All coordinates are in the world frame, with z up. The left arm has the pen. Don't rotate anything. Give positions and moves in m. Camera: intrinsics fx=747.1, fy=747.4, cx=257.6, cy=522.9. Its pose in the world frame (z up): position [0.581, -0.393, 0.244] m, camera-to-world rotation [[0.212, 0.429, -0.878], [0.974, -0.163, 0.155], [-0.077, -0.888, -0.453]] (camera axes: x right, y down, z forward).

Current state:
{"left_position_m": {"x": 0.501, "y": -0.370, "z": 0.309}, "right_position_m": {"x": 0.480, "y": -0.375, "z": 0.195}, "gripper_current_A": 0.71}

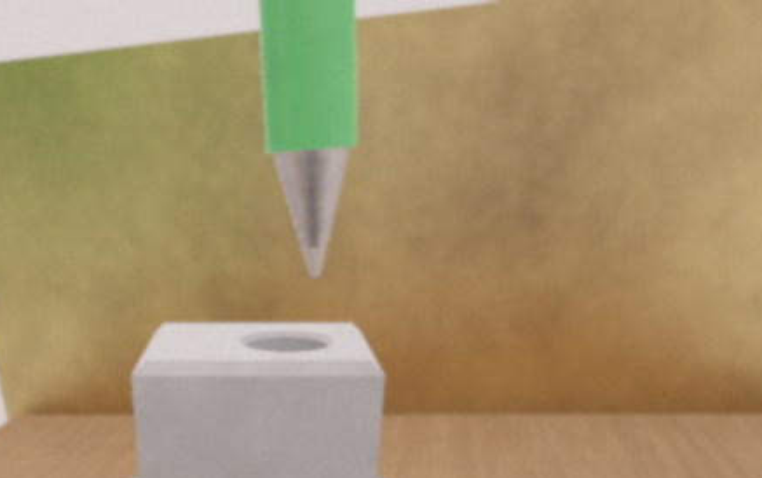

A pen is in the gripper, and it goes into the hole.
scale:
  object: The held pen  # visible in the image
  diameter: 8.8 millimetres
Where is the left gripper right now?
{"x": 0.501, "y": -0.370, "z": 0.309}
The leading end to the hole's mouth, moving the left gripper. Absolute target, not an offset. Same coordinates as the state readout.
{"x": 0.488, "y": -0.370, "z": 0.300}
